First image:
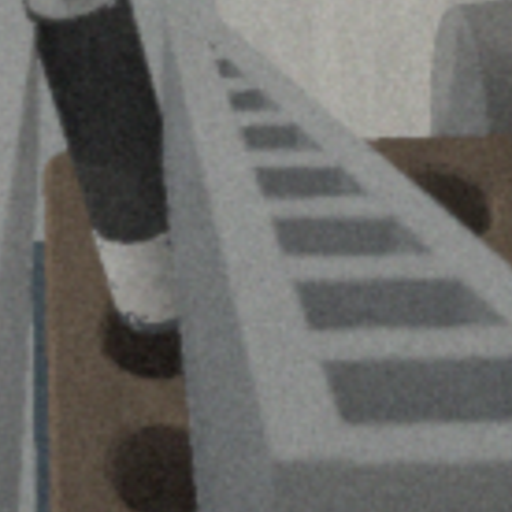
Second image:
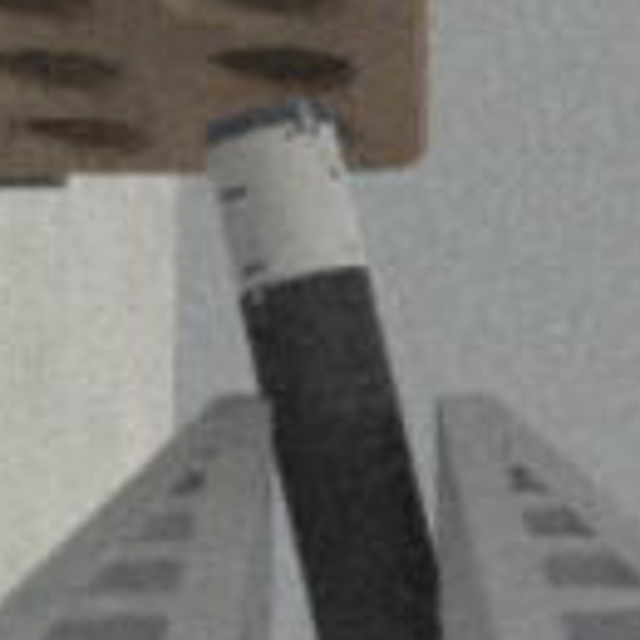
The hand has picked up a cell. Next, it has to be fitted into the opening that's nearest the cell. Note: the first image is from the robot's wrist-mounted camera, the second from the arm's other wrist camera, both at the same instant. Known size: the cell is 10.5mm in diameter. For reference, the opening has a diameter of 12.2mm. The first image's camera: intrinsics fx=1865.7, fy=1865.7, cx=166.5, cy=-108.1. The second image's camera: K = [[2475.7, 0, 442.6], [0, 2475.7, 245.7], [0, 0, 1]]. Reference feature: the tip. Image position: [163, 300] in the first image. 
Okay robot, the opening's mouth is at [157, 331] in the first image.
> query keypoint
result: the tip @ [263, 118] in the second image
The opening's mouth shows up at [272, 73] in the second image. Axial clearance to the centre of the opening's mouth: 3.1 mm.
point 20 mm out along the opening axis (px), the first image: [160, 205]
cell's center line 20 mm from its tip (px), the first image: [125, 167]
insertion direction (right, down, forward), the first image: [-0.02, 0.81, 0.59]
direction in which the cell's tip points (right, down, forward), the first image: [0.20, 0.82, 0.53]
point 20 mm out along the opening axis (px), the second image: [272, 320]
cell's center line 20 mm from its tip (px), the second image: [320, 360]
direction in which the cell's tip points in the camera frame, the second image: [-0.23, -0.96, 0.16]
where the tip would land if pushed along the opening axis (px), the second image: [263, 80]
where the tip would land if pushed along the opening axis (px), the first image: [163, 318]
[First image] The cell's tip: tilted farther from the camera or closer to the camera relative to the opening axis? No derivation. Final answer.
closer
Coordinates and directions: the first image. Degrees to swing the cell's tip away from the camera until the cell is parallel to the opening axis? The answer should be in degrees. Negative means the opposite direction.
+2.9
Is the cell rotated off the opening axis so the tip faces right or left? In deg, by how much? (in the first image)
13.0° right
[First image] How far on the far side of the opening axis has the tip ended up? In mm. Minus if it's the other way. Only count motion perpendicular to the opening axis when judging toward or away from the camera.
+2
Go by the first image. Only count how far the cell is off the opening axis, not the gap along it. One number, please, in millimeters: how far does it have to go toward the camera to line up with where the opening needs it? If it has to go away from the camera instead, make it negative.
+2 mm
